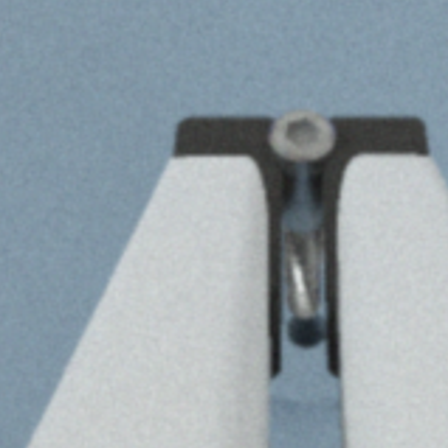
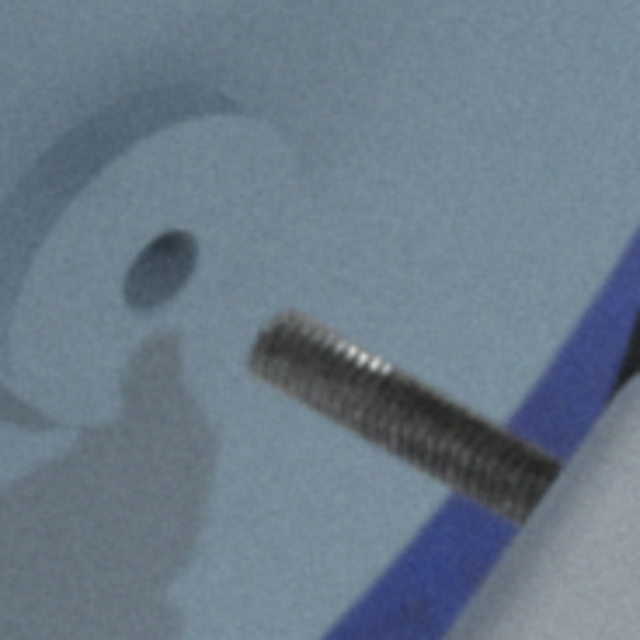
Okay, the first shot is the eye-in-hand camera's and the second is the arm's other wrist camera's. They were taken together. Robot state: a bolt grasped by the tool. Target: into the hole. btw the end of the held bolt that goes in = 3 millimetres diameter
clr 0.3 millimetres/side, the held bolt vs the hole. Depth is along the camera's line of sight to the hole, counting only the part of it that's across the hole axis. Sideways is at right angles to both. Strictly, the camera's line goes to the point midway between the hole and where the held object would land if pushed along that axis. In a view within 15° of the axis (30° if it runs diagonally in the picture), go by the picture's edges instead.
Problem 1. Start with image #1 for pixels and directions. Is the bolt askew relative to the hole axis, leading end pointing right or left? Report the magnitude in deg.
0 degrees

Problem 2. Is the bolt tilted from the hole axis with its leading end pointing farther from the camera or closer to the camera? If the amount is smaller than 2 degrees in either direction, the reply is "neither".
Closer

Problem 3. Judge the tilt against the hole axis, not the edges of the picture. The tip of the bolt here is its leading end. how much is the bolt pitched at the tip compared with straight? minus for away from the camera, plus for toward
+8°
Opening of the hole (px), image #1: (306, 328)
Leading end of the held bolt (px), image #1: (303, 303)
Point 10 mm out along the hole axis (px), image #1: (305, 280)
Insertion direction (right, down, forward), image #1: [-0.09, 0.48, 0.88]
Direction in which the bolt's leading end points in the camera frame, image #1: [-0.09, 0.59, 0.80]
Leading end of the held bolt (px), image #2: (272, 341)
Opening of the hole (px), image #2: (165, 272)
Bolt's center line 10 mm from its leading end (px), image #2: (502, 471)
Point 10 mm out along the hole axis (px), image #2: (365, 410)
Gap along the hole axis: 5.4 mm
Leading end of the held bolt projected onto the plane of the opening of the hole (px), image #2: (166, 268)
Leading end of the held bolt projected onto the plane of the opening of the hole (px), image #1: (304, 328)

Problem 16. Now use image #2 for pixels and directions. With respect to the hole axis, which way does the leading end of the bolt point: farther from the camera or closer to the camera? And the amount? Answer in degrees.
6 degrees closer

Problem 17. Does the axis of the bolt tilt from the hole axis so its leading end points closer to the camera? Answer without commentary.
Yes
